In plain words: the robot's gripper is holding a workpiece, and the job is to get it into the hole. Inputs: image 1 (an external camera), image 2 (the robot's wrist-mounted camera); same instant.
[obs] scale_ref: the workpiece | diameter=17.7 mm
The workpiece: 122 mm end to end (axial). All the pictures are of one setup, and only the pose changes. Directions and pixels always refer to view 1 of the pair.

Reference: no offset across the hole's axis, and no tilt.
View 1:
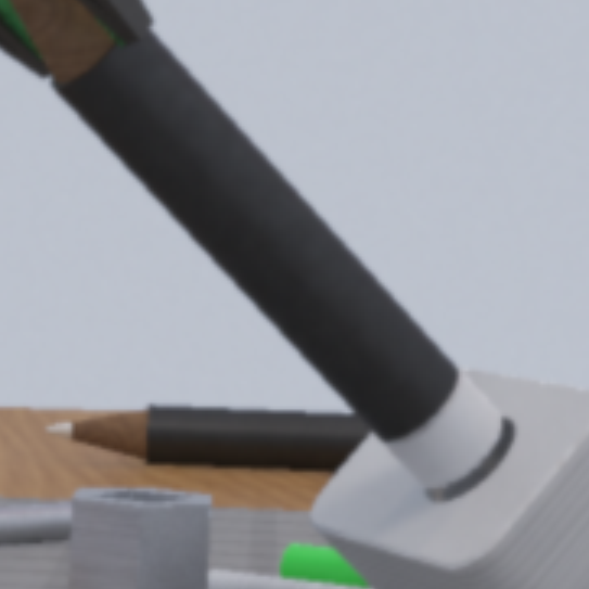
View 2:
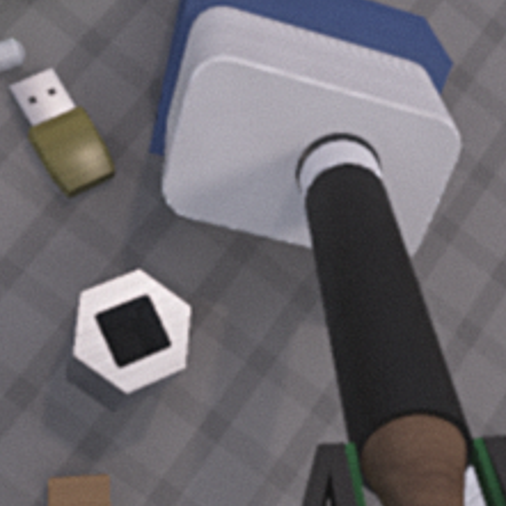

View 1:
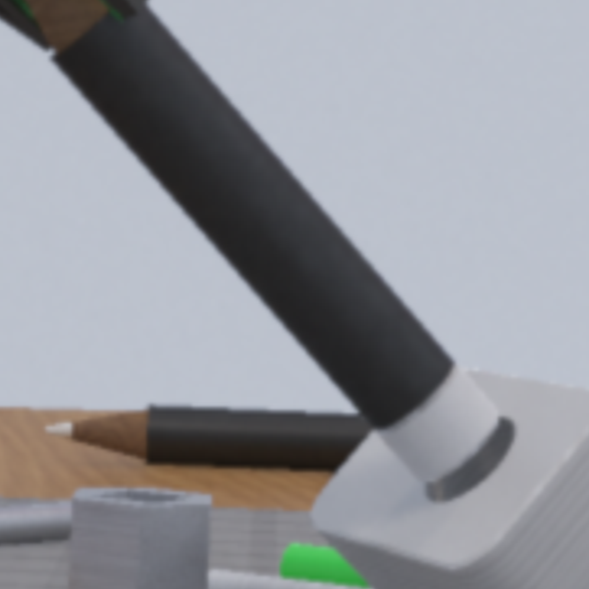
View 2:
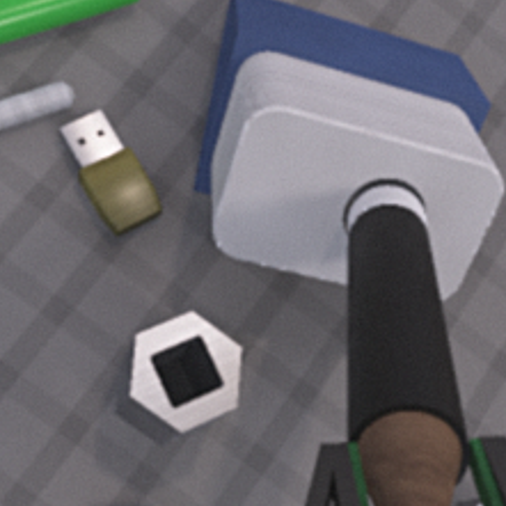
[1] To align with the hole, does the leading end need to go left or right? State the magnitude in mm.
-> 0.0 mm

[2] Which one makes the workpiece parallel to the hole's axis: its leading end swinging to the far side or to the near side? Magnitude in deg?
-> 10° to the far side

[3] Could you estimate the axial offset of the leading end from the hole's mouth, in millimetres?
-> 2.6

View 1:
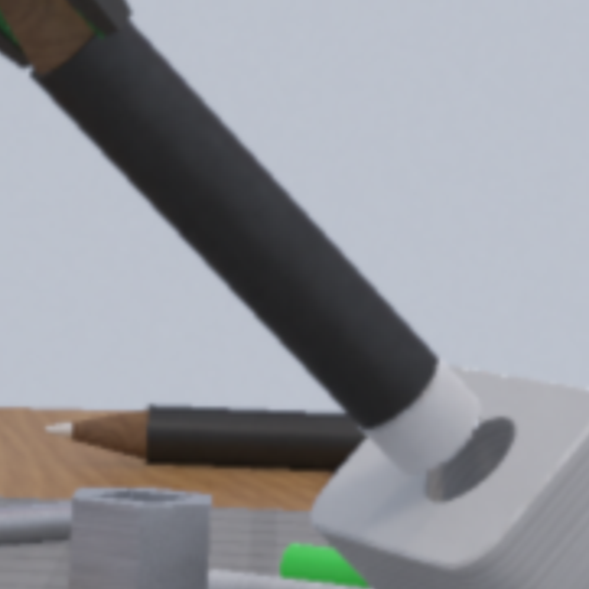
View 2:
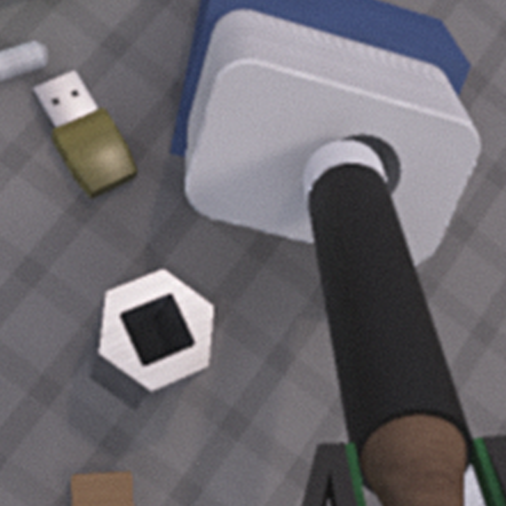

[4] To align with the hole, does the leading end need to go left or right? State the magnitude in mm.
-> 1.1 mm right

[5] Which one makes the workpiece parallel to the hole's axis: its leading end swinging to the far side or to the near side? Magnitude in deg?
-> 0°

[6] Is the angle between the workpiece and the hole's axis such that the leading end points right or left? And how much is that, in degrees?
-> 0°

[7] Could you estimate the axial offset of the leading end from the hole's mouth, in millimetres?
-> 4.0

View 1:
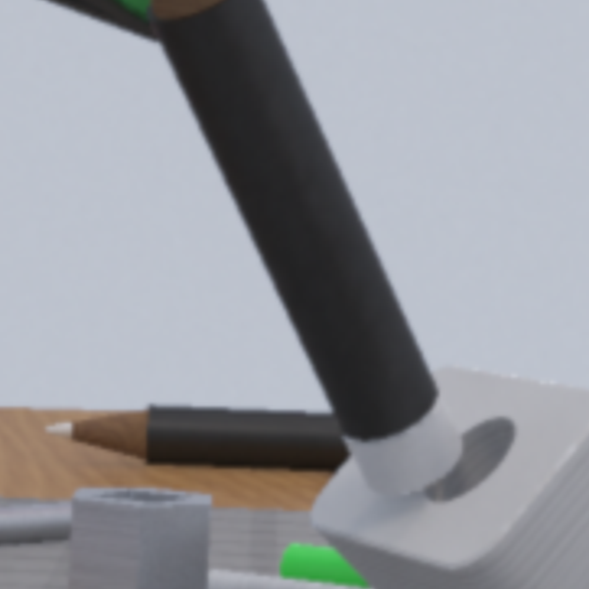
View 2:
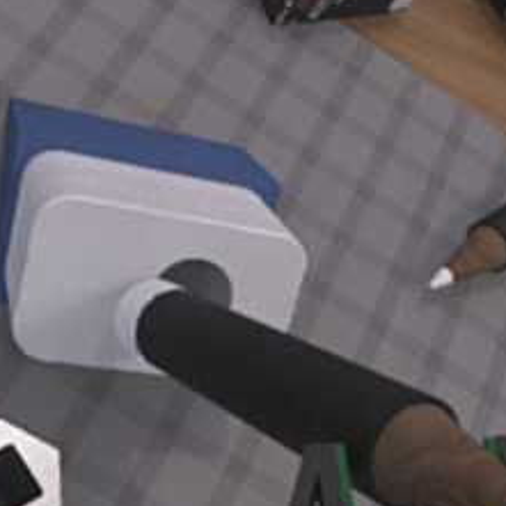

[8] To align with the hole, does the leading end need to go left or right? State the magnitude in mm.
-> 7.4 mm right

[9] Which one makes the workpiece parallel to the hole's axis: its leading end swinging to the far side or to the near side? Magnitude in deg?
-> 7° to the near side

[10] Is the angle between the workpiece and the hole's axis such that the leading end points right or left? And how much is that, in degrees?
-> 16° left

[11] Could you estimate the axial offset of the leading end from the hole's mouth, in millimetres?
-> 2.5

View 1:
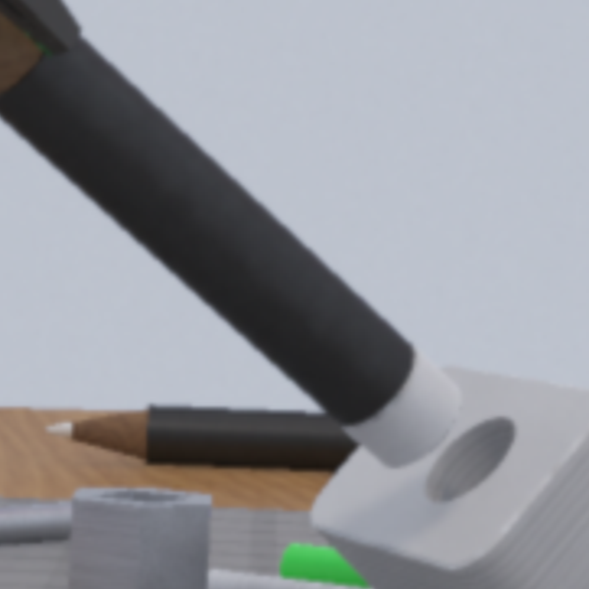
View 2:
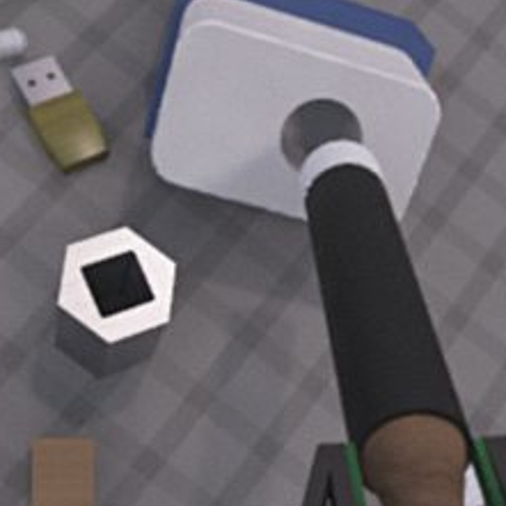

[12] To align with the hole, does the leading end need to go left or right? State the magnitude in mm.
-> 2.1 mm right

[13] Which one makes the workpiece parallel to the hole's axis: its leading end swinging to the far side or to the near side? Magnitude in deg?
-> 4° to the near side

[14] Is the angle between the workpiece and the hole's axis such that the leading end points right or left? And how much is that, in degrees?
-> 4° right

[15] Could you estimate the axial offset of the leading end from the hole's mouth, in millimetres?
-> 12.3

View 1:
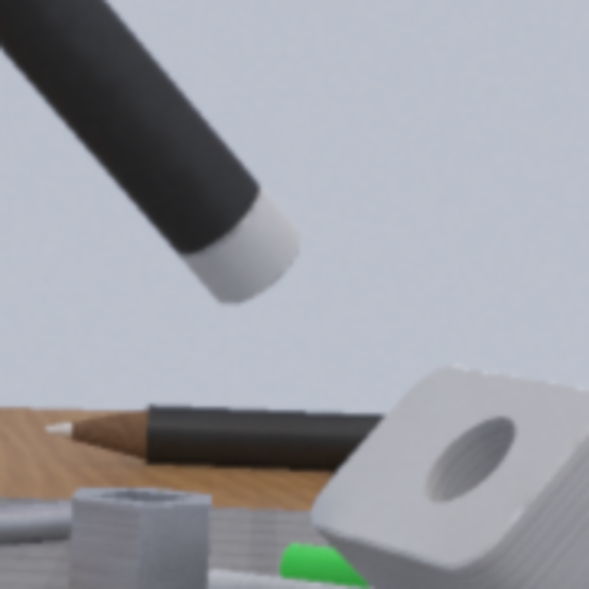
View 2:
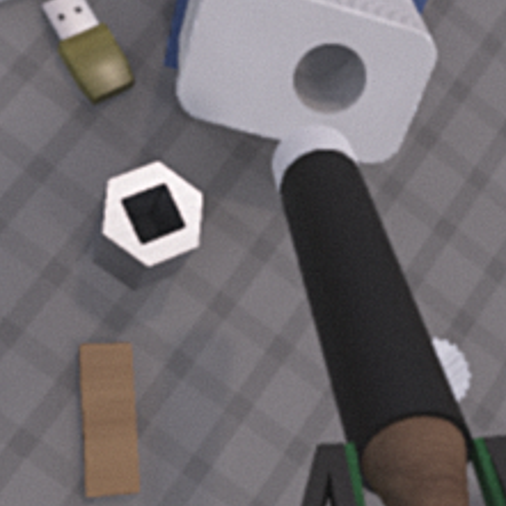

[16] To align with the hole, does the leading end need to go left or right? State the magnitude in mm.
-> 4.1 mm right

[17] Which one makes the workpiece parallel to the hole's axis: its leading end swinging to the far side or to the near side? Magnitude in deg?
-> 3° to the near side

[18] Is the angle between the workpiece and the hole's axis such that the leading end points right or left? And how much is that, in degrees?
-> 2° left

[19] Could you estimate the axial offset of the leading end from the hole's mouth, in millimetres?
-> 46.7
